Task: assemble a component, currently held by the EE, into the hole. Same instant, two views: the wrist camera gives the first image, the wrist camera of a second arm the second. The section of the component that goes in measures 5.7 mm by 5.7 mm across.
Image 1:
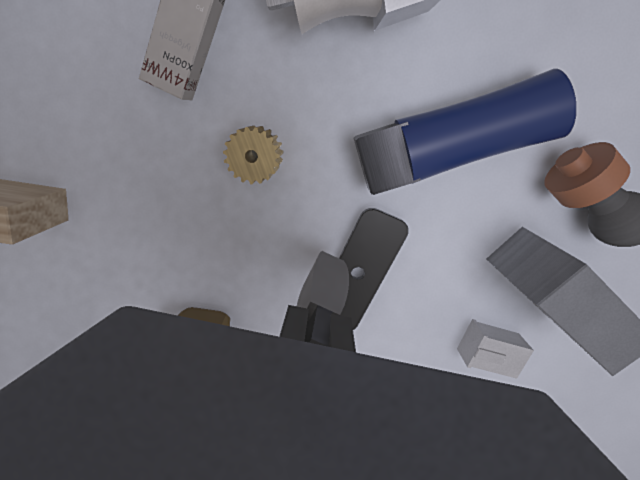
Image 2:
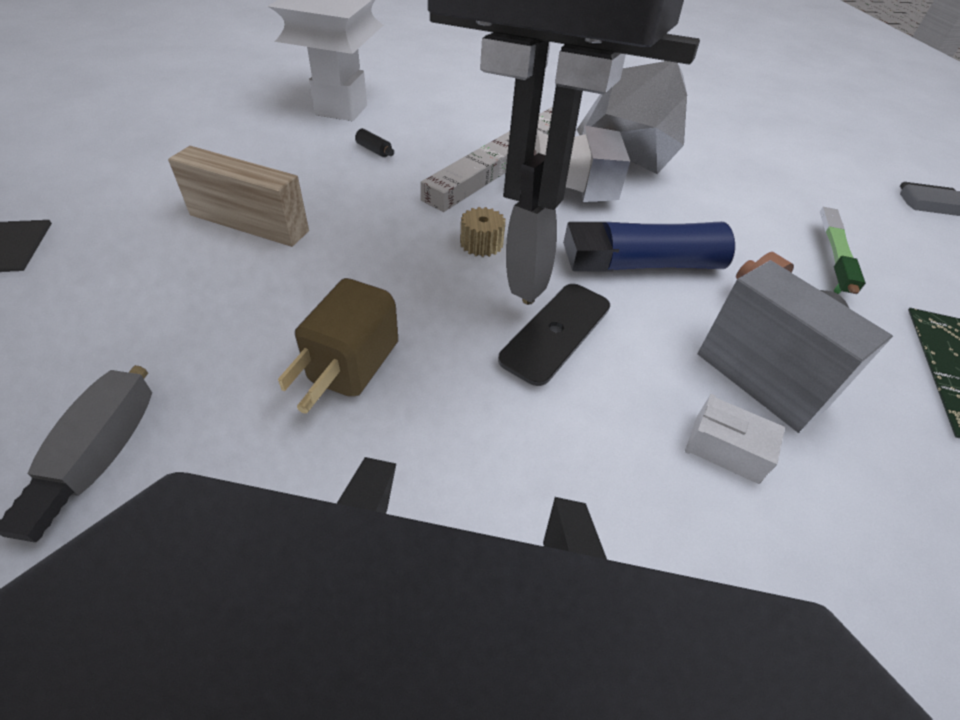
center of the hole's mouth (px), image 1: (357, 273)
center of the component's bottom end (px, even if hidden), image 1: (328, 261)
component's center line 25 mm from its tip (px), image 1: (324, 285)
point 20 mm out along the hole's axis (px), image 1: (362, 293)
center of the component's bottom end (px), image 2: (528, 300)
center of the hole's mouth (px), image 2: (556, 326)
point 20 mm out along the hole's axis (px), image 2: (564, 293)
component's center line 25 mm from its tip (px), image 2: (530, 256)
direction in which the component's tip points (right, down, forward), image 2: [0.02, 0.68, 0.73]
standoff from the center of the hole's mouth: 4.4 mm
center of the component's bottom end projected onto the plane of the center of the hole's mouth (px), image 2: (527, 307)
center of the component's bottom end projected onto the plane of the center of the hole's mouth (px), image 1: (328, 257)

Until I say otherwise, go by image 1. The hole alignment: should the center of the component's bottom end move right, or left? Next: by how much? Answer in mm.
13.5 mm right

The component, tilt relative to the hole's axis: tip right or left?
right

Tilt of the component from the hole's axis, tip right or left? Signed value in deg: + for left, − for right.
-5

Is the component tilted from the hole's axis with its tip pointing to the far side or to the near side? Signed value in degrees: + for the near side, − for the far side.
-1

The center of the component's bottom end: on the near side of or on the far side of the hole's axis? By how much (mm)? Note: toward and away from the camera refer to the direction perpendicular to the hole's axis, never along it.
10.8 mm to the near side
